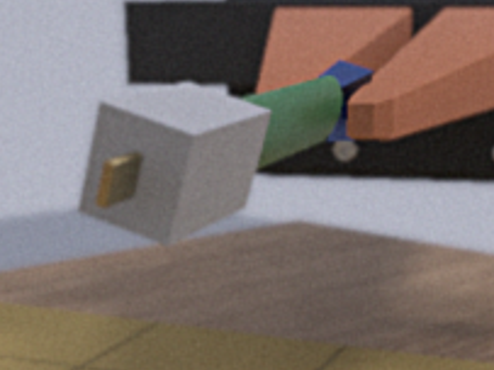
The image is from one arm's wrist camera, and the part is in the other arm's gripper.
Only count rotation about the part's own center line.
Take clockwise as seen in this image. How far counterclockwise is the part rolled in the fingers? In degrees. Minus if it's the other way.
-16.0
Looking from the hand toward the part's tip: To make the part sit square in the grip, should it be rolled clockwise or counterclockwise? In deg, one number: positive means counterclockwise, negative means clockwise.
-16.0
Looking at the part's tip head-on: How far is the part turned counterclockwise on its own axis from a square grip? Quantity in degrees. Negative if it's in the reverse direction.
-16.0
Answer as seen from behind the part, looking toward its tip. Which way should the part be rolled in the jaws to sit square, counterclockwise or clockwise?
Clockwise
